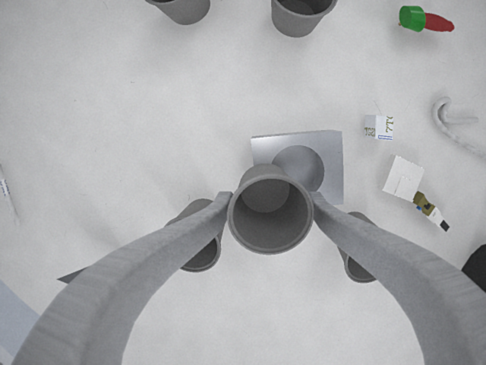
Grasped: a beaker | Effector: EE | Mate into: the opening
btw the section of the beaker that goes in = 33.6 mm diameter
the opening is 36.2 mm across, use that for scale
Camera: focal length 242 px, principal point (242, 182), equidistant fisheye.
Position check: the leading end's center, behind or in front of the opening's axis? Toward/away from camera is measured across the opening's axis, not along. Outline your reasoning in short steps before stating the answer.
Leading end at (265, 189), opening at (297, 173)
Gap along the axis ≈ 2.7 mm
Pushed straight in, it lands at (264, 187)
Its miss has a component of 4.1 px away from the viewer
Scale that way ≈ 1.5 px/mm
Offset = 4.1 / 1.5 = 2.7 mm
Final answer: Behind
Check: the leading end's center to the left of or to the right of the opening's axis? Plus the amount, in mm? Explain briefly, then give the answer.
Leading end at (265, 189), opening at (297, 173)
Gap along the axis ≈ 2.7 mm
Pushed straight in, it lands at (264, 187)
Its miss has a component of 35.5 px to the left
Scale that way ≈ 1.54 px/mm
Offset = 35.5 / 1.54 = 23.1 mm
Final answer: 23.1 mm left
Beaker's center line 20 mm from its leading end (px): (267, 199)
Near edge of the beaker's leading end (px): (256, 164)
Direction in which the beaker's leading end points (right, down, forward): [0.02, -0.25, 0.97]
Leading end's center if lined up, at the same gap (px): (298, 174)
